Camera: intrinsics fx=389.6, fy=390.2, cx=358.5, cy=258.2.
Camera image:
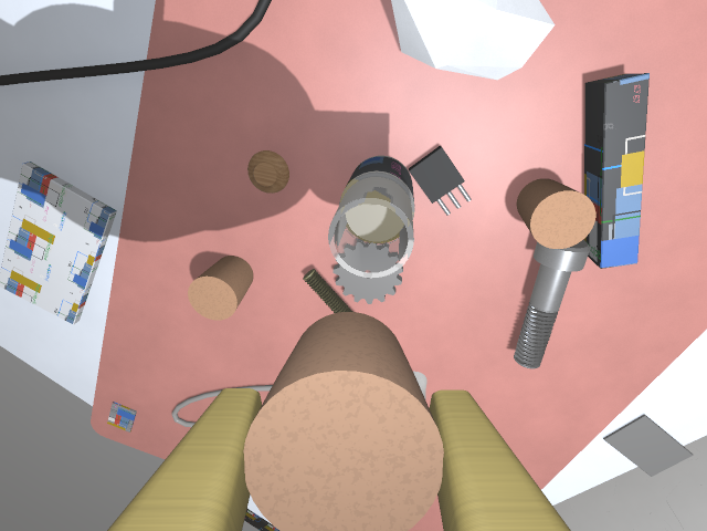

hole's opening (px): (370, 239)
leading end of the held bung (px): (348, 365)
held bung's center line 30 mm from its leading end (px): (345, 431)
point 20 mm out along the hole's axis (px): (367, 257)
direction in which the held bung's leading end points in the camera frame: [-0.01, -0.17, 0.99]
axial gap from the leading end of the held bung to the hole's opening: 82.3 mm
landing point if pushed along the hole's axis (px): (370, 248)
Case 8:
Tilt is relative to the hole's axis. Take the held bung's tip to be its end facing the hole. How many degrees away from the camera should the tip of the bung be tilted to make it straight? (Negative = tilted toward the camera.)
-16°
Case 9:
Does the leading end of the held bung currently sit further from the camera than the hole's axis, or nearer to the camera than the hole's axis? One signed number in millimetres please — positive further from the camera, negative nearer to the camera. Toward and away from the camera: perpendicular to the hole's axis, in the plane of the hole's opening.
4.2
